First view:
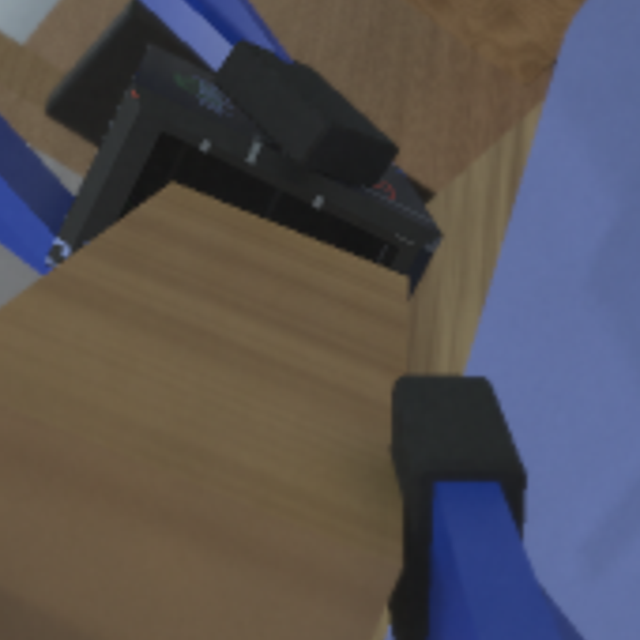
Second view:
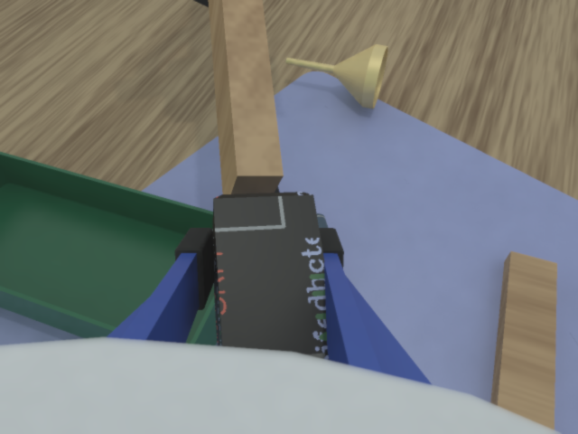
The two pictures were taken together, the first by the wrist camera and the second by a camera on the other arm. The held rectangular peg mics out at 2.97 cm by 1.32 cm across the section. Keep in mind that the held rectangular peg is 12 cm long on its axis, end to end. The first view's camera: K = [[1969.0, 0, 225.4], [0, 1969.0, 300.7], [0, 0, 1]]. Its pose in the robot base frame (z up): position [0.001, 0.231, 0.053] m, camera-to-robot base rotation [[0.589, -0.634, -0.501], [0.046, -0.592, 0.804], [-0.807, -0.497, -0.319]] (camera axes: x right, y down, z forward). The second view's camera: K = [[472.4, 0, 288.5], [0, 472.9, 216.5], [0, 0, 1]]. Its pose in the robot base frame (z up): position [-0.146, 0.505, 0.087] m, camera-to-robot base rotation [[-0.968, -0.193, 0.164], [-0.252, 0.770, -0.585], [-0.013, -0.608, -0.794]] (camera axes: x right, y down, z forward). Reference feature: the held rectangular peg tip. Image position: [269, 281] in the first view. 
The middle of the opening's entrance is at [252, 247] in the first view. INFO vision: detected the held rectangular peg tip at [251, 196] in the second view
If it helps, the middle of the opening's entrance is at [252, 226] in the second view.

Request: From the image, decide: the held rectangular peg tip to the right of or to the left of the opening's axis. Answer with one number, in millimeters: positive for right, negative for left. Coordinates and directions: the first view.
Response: 1.9

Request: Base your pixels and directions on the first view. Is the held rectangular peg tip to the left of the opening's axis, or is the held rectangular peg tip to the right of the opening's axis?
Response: right

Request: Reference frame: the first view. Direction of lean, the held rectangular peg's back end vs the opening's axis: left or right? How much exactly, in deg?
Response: left, 6 deg

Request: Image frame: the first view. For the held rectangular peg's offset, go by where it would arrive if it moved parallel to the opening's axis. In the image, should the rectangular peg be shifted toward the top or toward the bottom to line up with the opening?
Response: Toward the top

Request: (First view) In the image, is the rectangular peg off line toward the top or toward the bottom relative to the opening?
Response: Toward the bottom

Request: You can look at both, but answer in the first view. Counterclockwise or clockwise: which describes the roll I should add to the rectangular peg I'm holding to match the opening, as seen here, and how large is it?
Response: Clockwise, 5°.

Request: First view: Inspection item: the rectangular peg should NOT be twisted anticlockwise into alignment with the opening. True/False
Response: True

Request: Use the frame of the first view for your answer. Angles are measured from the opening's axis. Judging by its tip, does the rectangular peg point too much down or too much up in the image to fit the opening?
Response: down

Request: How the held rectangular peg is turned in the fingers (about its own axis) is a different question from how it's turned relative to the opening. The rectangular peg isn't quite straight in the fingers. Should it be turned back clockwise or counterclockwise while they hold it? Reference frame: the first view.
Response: It should be turned back counterclockwise, 21 degrees.

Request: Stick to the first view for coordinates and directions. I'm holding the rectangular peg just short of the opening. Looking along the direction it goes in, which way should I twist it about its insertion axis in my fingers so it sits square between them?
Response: Counterclockwise
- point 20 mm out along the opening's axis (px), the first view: [254, 279]
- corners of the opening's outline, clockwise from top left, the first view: [161, 130], [400, 248], [340, 362], [103, 247]
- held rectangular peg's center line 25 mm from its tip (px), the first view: [252, 314]
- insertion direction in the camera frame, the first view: [0.00, -0.21, 0.98]
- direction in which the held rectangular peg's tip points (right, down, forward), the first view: [0.09, -0.15, 0.98]
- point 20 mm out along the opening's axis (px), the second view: [246, 167]
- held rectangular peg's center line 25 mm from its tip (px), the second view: [244, 124]
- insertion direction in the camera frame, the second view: [0.12, 0.90, -0.43]
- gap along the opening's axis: 11.2 mm
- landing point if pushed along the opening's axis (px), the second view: [254, 229]
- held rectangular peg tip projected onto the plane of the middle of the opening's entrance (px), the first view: [267, 263]
